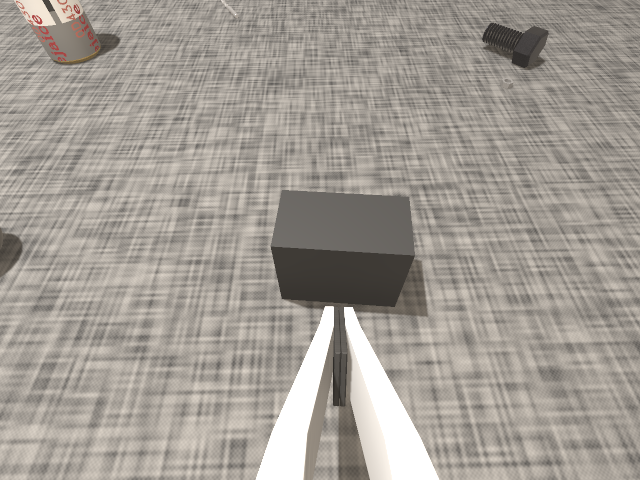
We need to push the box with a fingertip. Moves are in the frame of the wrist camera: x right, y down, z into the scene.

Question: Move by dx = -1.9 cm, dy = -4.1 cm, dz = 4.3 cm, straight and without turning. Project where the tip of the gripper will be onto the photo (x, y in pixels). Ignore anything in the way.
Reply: [301, 241]

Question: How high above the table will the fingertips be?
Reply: 2.0 cm

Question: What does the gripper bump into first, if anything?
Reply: The box

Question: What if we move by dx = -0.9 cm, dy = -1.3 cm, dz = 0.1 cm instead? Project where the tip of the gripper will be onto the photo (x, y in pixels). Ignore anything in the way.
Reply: [318, 300]

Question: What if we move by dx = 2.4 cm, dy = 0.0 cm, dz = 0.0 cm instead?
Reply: [389, 329]

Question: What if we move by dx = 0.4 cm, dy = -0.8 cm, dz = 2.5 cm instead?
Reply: [342, 303]

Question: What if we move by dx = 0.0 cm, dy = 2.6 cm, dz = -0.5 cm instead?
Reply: [338, 388]

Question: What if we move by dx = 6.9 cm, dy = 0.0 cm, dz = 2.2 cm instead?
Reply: [465, 318]

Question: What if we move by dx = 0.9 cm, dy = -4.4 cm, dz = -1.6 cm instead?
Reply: [362, 234]

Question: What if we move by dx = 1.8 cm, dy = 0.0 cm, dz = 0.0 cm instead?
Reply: [376, 329]
